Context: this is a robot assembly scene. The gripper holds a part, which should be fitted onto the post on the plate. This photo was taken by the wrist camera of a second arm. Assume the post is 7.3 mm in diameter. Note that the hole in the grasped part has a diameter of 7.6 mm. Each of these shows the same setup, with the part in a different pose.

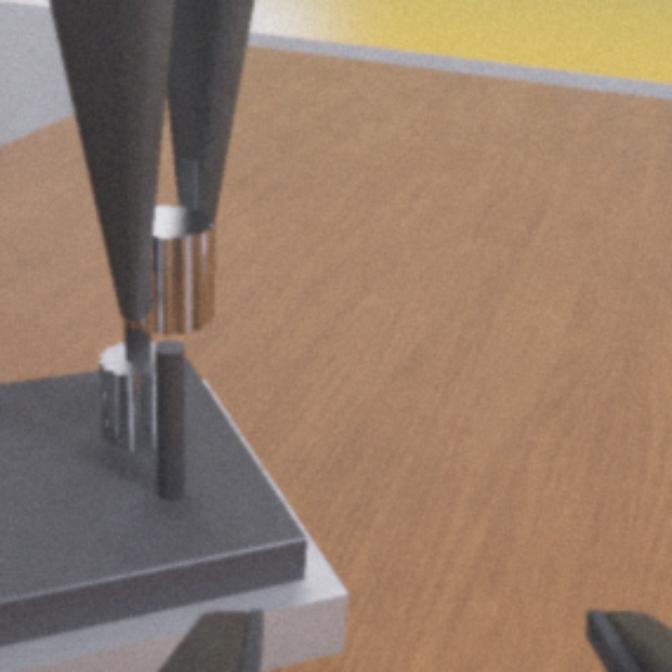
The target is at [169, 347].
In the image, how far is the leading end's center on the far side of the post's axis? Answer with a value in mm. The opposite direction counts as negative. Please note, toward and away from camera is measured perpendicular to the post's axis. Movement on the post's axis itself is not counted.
0.0
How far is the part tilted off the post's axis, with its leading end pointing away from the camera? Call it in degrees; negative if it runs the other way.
0
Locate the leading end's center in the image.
[169, 316]
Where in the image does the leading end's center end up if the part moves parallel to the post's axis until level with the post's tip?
[170, 347]

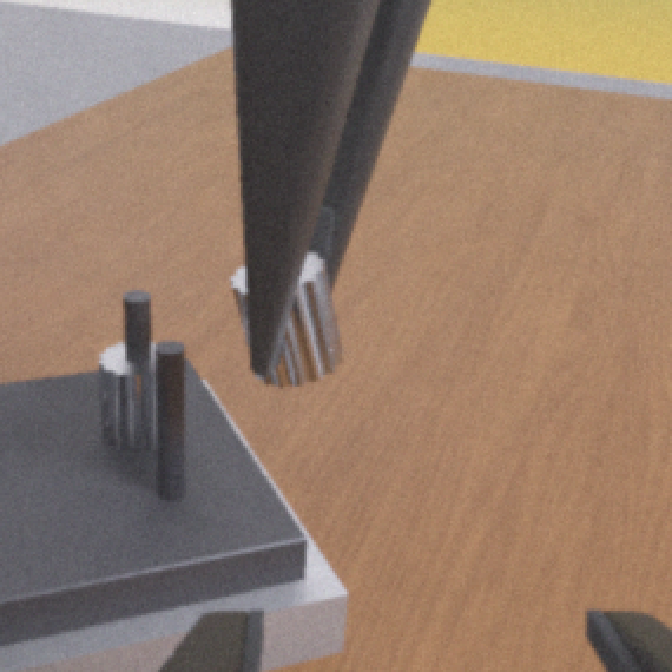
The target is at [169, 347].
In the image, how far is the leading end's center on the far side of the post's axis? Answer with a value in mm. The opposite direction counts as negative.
-12.1
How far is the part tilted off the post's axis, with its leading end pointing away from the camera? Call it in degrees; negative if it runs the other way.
2
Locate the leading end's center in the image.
[298, 363]
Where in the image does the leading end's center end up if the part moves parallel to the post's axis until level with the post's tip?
[298, 373]

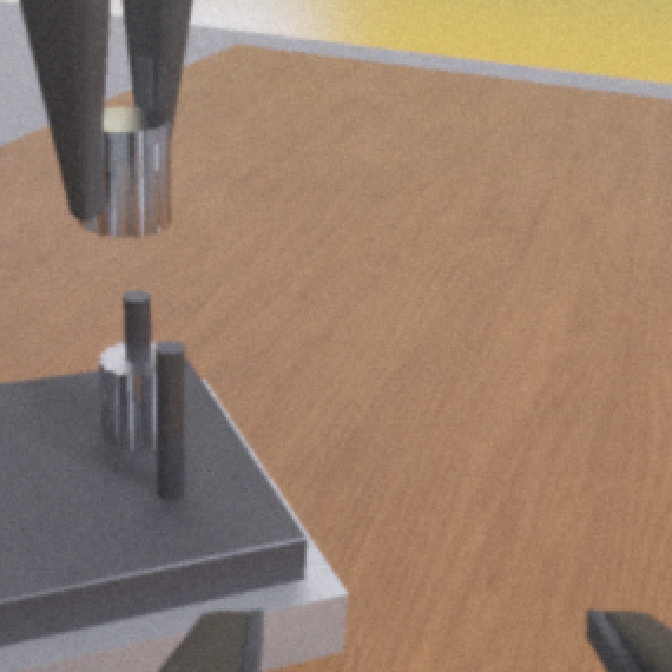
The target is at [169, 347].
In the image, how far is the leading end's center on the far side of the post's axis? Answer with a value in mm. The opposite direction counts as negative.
3.8
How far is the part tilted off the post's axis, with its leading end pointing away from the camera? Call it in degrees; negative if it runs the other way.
0
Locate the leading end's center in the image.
[124, 221]
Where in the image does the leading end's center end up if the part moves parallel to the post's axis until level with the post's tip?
[128, 340]

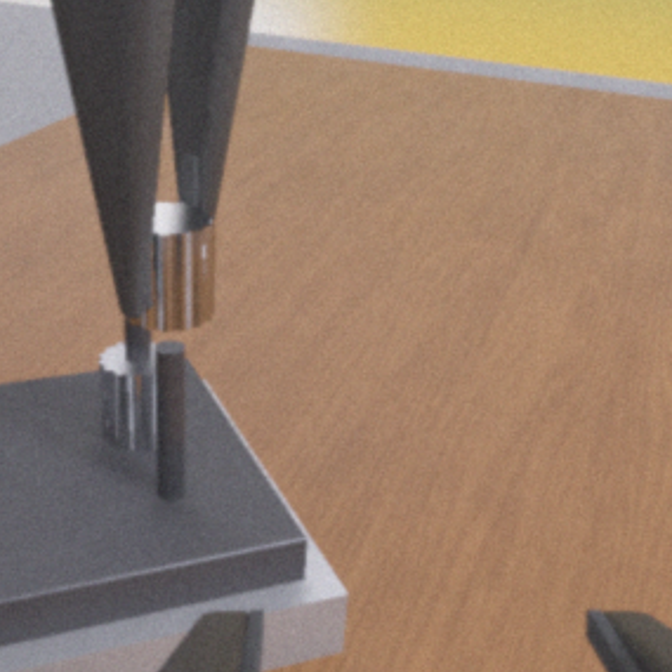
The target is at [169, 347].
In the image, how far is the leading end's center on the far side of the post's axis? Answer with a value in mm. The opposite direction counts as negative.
0.0
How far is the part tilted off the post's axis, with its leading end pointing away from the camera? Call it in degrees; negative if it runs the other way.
0
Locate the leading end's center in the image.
[169, 312]
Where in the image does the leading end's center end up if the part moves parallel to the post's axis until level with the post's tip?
[169, 347]

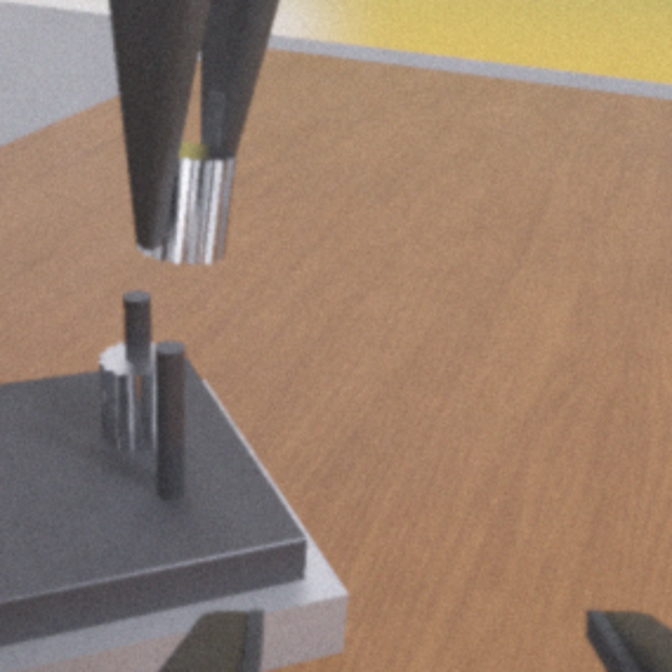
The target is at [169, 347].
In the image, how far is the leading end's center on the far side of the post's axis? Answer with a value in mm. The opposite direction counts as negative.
5.5
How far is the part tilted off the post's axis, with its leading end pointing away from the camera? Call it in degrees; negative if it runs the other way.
-5
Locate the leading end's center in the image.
[180, 250]
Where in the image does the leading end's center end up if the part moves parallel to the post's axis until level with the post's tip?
[180, 336]
